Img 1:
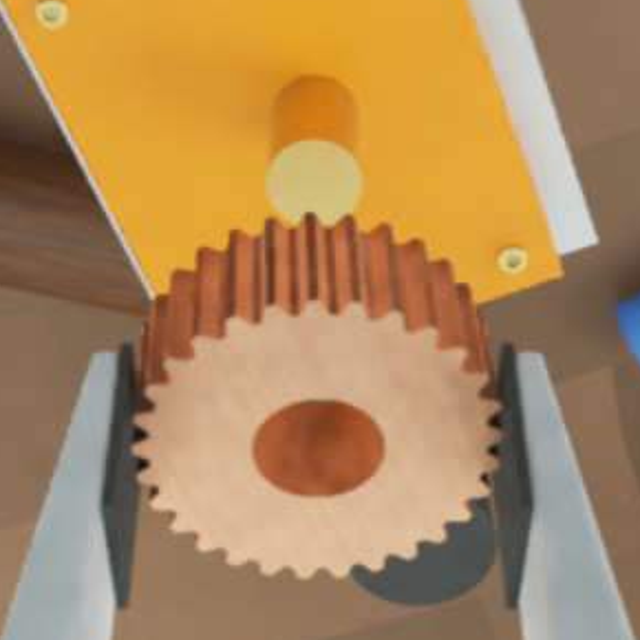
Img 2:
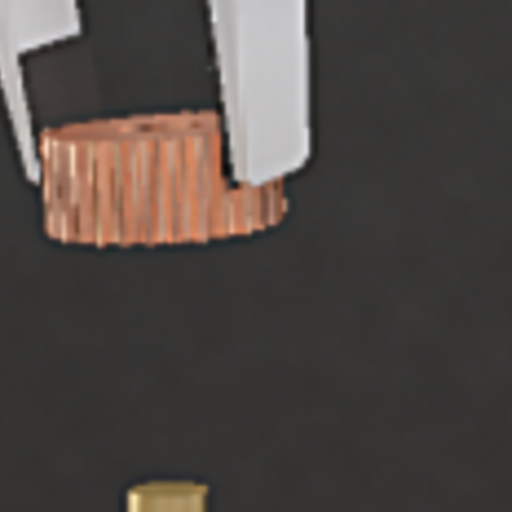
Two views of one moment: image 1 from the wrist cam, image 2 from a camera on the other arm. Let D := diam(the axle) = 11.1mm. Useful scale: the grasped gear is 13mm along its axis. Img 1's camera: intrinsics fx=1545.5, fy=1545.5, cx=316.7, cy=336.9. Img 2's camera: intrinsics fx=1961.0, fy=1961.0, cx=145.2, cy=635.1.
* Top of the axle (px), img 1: (314, 183)
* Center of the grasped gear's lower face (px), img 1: (314, 357)
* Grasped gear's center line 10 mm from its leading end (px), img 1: (317, 426)
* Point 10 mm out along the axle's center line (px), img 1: (314, 224)
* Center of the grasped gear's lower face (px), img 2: (165, 223)
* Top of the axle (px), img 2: (168, 489)
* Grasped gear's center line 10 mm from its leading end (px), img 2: (161, 150)
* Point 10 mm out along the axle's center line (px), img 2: (167, 420)
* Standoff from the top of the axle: 37 mm
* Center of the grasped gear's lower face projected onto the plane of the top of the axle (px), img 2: (169, 489)
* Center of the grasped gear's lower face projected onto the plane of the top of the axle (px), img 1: (314, 182)

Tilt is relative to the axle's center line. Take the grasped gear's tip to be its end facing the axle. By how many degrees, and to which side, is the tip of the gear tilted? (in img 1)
2° to the left

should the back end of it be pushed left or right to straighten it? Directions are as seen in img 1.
left

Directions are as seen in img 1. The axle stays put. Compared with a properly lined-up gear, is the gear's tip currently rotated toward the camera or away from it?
The tip is rotated 6° toward the camera.

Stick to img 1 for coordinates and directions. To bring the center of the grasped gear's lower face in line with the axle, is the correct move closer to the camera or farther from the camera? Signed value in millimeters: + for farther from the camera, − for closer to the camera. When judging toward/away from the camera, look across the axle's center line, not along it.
0

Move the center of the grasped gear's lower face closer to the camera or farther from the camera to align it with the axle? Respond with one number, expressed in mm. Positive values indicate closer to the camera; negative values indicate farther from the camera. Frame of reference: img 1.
0
